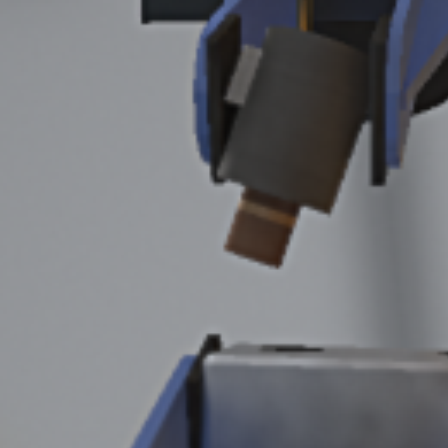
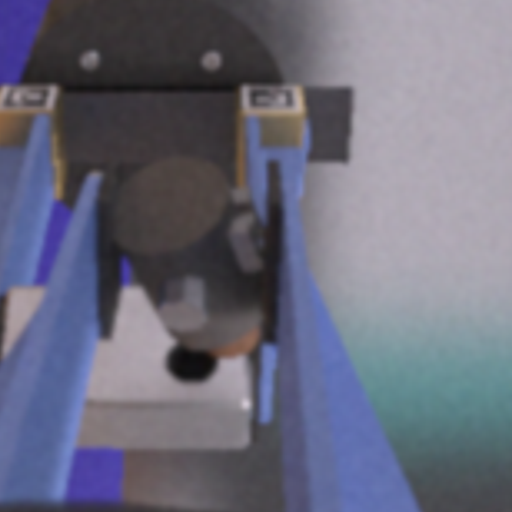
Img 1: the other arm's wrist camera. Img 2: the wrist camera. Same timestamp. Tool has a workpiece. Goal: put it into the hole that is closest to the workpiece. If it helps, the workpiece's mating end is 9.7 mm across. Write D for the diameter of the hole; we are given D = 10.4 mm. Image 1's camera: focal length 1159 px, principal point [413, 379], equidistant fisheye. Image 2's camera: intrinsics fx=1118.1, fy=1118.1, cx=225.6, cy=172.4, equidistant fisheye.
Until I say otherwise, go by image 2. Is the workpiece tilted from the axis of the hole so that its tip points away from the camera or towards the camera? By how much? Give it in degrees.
towards, 0.7 deg

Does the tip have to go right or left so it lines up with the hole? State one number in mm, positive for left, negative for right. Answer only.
7

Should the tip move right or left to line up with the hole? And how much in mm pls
left, 7 mm

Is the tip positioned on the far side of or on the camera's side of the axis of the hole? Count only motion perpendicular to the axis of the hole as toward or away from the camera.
camera's side

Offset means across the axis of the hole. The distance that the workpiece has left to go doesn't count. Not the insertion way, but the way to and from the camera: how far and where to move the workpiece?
4 mm farther from the camera

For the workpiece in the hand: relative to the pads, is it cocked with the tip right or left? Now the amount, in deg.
right, 17.4 deg
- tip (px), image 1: [251, 259]
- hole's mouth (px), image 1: [291, 348]
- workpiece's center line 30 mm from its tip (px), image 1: [313, 81]
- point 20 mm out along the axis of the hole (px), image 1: [295, 220]
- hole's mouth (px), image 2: [191, 361]
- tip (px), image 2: [232, 337]
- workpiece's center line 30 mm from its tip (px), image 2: [179, 229]
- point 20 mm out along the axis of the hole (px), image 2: [191, 297]
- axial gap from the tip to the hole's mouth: 14 mm
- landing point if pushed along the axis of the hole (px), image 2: [231, 380]
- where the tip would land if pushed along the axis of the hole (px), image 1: [249, 345]

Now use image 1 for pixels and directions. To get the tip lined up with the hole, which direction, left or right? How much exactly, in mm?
right, 7 mm

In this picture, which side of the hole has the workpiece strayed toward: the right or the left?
It has strayed toward the left.
